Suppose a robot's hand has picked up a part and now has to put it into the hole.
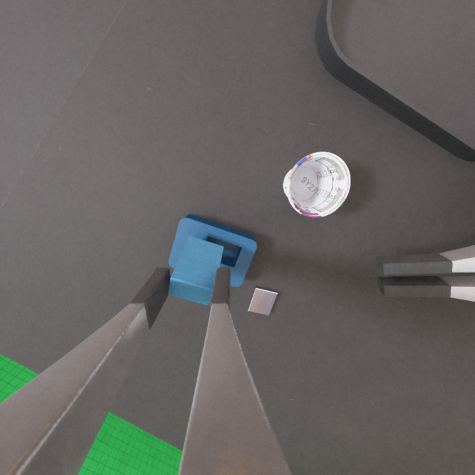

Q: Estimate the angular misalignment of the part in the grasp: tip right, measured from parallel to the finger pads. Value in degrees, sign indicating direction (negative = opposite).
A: 4
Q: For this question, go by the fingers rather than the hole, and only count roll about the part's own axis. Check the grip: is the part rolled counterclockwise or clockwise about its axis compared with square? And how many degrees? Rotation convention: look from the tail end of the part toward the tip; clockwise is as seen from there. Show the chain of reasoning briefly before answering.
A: Across its tip, its midline runs from (188, 243) to (219, 253)
Square in the fingers, that would run from (188, 247) to (220, 249)
So it's rolled about 19° clockwise
Final answer: clockwise, 19 deg
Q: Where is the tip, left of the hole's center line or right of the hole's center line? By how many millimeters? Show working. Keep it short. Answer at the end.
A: Tip at (204, 248), hole at (221, 252)
Gap along the axis ≈ 7.5 mm
Pushed straight in, it lands at (205, 245)
Its miss has a component of 17.1 px left
Scale that way ≈ 1.26 px/mm
Offset = 17.1 / 1.26 = 13.6 mm
Final answer: left, 13.6 mm
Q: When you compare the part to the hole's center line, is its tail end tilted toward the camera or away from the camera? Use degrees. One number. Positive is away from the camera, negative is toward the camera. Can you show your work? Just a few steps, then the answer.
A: If it were straight, the part would be seen about 21° from end-on
It's seen about 42° from end-on
Its tail end leans 42 - 21 = 21° away from the camera, so its tip points toward the camera
Final answer: 21
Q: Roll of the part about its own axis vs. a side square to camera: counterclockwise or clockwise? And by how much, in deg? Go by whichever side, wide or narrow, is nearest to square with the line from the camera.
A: clockwise, 1 deg
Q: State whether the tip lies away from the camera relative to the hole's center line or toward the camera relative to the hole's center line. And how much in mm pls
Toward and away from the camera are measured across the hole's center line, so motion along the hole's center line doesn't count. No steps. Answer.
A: toward, 2.3 mm
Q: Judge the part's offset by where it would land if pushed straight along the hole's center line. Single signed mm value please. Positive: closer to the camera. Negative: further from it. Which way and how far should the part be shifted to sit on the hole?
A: -2.3
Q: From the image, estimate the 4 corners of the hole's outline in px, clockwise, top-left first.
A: (207, 235), (242, 247), (234, 267), (200, 257)
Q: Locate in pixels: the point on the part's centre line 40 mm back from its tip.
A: (190, 291)
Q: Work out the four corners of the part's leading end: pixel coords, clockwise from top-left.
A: (190, 236), (222, 246), (217, 260), (186, 250)
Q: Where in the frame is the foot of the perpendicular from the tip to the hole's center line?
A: (220, 255)
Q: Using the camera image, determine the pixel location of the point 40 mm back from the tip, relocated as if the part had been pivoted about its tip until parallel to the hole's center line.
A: (194, 272)
